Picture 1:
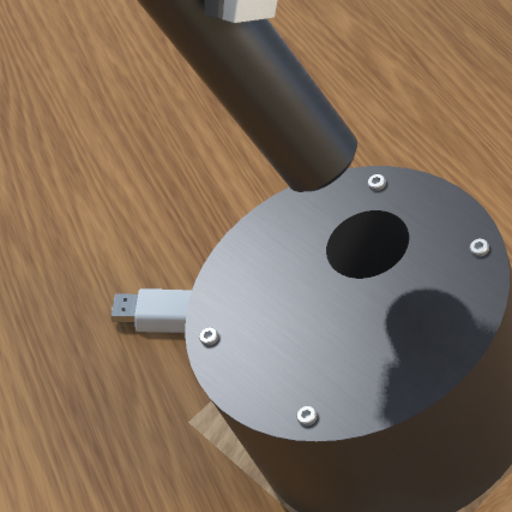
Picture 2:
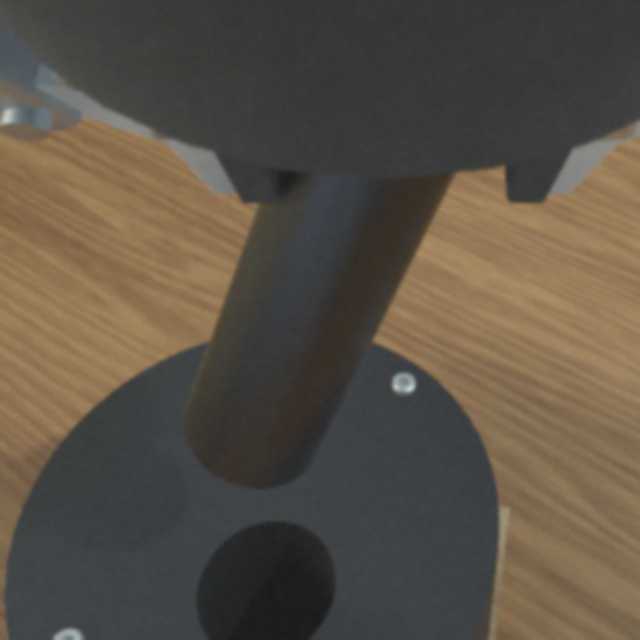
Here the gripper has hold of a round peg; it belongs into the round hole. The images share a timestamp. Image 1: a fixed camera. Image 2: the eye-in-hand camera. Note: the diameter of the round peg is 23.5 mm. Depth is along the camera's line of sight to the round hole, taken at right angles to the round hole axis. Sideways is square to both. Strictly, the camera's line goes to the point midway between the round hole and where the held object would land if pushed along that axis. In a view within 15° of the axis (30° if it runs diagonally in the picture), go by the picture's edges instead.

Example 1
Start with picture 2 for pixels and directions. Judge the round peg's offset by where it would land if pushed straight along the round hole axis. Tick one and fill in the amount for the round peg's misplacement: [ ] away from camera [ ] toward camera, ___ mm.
Away from camera, 3.0 mm

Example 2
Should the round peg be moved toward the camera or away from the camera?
toward the camera

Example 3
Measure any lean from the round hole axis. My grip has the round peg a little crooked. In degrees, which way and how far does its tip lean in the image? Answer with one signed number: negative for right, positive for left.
20.3°

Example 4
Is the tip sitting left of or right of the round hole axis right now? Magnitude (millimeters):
Right, 0.8 mm
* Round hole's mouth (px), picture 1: [367, 243]
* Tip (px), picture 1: [326, 166]
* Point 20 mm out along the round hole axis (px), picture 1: [350, 202]
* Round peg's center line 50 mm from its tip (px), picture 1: [219, 29]
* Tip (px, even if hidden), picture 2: [250, 432]
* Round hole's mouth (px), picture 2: [266, 585]
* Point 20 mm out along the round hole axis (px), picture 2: [257, 520]
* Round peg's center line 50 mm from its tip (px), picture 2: [347, 205]
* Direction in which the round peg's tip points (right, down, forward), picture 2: [-0.36, 0.82, 0.45]
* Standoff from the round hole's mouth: 39.3 mm
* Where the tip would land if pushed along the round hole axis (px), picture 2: [269, 569]
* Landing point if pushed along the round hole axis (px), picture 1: [362, 251]

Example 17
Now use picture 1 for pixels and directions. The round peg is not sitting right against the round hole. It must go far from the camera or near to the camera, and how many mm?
Far from the camera, by 2.0 mm.

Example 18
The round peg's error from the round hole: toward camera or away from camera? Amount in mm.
Toward camera, 2.0 mm.
